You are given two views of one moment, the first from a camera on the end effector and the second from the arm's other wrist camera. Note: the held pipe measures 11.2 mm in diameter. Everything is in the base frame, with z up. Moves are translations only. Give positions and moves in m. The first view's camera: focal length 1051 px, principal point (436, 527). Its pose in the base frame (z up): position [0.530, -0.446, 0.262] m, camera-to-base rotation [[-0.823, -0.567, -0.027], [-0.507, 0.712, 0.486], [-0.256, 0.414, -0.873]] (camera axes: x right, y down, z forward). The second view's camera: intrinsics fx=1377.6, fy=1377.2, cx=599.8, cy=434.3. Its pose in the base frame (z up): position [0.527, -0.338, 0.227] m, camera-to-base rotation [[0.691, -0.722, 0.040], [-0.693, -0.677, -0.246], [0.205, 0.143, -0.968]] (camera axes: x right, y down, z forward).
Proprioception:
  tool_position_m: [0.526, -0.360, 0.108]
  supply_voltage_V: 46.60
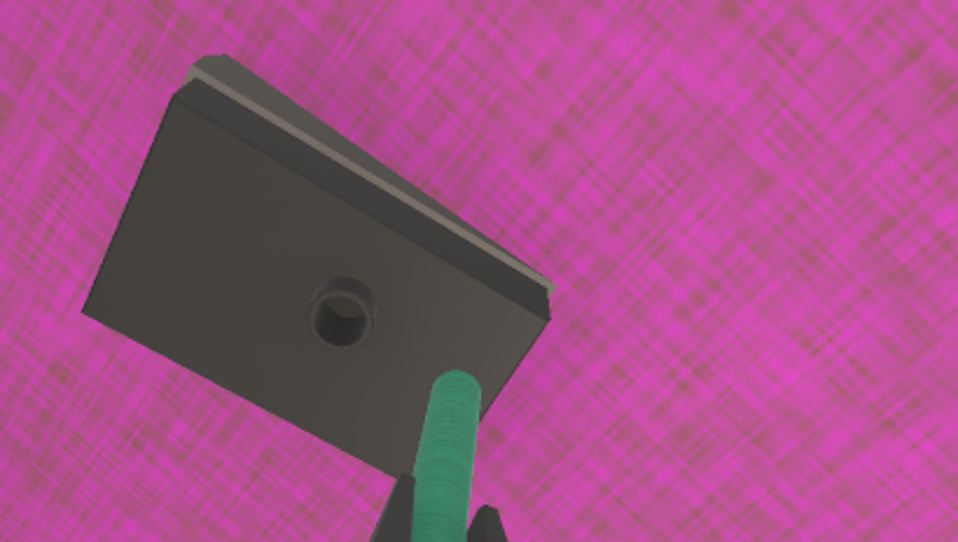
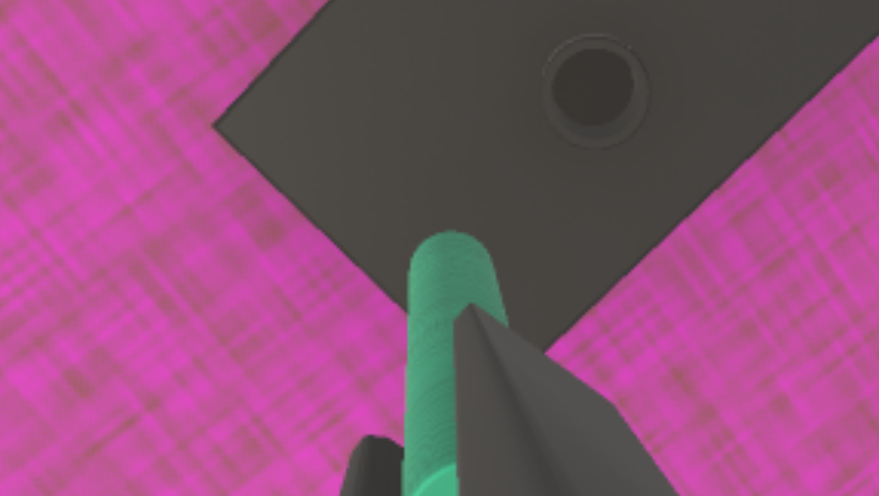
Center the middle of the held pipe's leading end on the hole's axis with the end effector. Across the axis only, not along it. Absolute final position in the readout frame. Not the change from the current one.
[0.555, -0.357, 0.115]
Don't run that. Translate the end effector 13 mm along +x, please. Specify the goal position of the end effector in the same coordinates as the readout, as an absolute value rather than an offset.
[0.539, -0.360, 0.108]
